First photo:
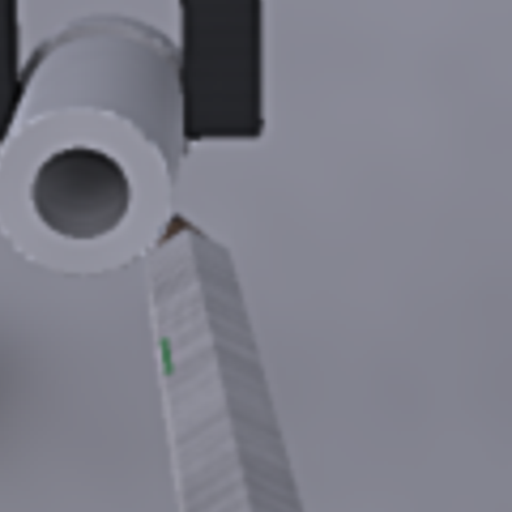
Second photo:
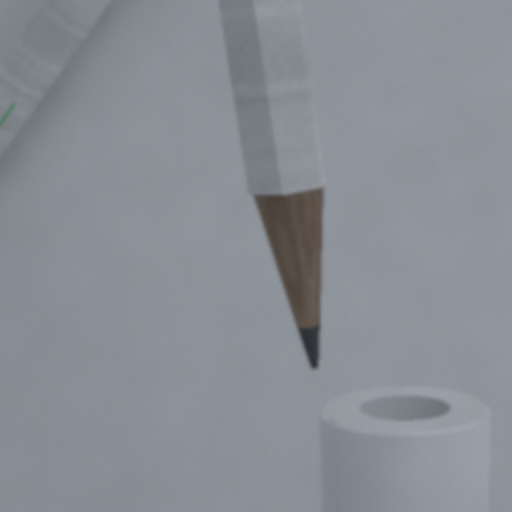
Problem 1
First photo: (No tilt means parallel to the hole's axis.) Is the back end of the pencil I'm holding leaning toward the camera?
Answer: Yes.

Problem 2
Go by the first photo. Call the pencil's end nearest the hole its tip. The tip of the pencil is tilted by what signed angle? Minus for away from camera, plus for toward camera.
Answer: -7°

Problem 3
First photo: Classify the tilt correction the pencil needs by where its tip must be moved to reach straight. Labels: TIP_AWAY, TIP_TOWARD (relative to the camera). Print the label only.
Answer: TIP_TOWARD

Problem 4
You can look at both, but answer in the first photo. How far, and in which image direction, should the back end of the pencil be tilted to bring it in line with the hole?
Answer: 5° to the left

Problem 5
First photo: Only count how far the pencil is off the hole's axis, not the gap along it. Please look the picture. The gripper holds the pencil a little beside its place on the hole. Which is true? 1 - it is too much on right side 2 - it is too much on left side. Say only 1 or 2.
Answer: 1

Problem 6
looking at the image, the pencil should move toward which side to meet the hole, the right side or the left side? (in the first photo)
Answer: the left side
